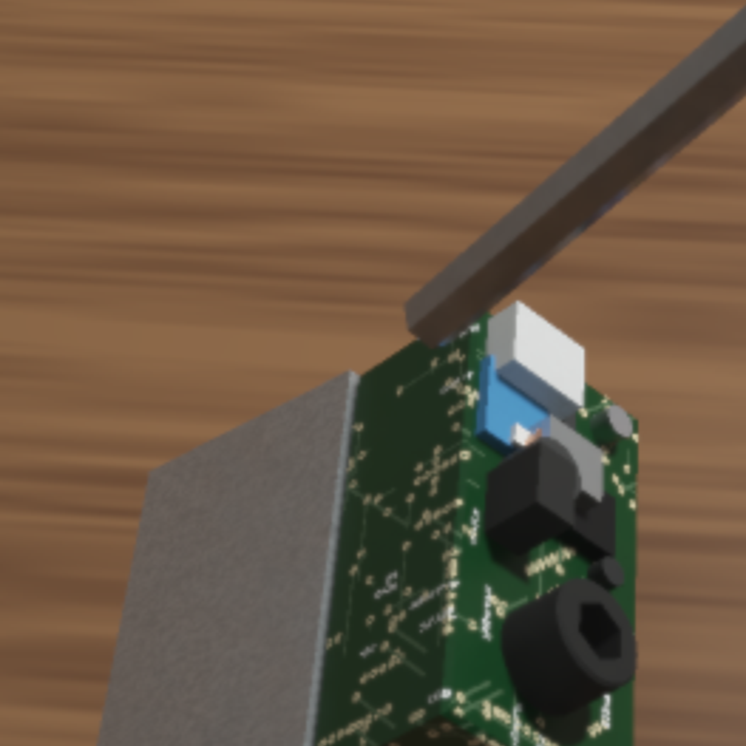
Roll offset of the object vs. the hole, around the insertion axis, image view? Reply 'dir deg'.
ccw 17
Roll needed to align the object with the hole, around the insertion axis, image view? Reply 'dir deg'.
cw 17
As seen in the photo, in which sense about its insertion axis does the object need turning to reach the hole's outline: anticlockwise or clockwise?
clockwise
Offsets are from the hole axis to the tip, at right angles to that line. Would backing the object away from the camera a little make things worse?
No
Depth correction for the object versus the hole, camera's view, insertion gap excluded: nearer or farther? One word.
farther
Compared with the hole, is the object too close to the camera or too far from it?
Too close
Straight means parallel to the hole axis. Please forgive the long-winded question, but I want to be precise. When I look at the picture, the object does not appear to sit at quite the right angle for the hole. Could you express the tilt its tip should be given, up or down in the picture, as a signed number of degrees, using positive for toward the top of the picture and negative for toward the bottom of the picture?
+5°
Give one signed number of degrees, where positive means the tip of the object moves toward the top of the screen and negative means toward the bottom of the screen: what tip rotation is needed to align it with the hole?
5
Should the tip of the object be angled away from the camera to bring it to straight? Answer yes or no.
no
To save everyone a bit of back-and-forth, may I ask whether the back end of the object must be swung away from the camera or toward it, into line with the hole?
Away
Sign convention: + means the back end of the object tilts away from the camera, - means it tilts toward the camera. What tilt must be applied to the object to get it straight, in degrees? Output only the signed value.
+8
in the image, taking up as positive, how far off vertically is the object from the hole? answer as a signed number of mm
+34 mm
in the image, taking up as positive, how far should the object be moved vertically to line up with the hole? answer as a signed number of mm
-34 mm
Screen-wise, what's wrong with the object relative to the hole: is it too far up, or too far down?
It's too far up on the screen.
